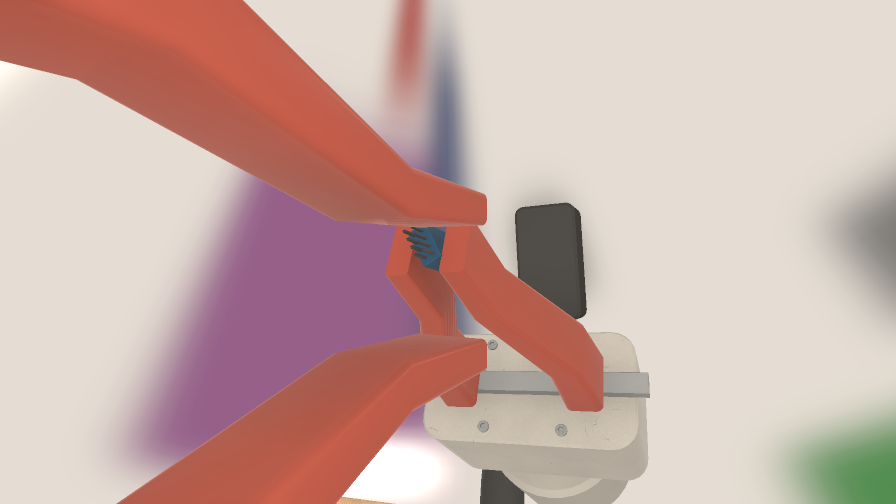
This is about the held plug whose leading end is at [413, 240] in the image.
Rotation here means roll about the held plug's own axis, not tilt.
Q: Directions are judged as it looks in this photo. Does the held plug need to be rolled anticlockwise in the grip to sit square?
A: no
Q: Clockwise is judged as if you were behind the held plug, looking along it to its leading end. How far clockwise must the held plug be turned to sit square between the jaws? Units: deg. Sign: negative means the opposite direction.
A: -27
